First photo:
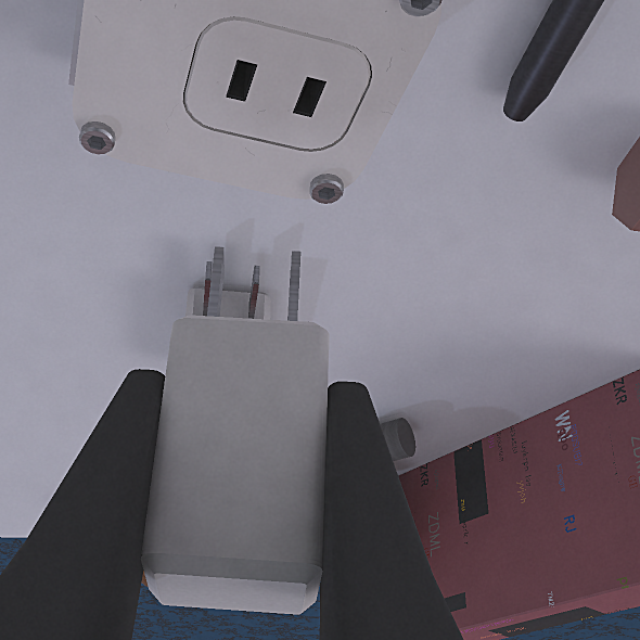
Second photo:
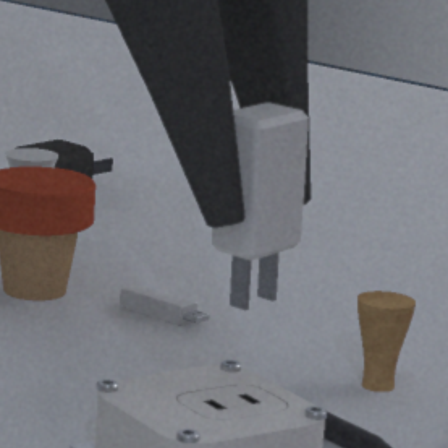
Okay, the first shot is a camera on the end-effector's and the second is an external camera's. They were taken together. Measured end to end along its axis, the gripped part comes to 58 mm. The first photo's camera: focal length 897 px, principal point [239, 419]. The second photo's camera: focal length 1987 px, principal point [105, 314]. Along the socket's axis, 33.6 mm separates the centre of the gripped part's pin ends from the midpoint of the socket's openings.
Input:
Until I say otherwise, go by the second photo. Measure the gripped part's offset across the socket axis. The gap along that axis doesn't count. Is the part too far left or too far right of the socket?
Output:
right
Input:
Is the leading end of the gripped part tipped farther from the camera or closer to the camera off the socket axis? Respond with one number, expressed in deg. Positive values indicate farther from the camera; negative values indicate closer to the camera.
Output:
+0.9
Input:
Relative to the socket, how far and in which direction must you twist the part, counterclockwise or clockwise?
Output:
Twist it 14.6° clockwise.
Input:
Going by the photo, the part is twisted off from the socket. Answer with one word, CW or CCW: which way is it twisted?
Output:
CCW
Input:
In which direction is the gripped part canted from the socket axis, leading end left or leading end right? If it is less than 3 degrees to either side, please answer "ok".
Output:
ok
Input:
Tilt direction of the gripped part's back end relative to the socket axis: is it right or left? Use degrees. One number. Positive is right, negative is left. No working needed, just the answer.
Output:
-1.4
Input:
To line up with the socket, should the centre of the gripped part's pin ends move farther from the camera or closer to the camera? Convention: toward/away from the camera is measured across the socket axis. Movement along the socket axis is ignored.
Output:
Farther
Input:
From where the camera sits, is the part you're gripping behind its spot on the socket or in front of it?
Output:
In front
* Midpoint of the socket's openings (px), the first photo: [275, 89]
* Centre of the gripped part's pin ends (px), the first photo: [257, 259]
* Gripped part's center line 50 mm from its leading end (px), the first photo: [235, 537]
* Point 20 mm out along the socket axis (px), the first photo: [272, 171]
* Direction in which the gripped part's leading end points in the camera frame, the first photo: [0.07, -0.87, 0.49]
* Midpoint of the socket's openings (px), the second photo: [232, 401]
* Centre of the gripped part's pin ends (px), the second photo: [253, 303]
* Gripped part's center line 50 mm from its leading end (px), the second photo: [261, 139]
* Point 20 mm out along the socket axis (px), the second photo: [237, 339]
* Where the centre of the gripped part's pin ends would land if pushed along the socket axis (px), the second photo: [244, 409]
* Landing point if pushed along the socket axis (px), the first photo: [264, 117]
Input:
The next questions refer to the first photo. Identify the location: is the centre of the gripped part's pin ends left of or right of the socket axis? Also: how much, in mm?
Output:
Left, 1.9 mm
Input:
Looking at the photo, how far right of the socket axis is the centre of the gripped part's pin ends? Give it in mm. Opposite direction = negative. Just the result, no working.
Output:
-1.9
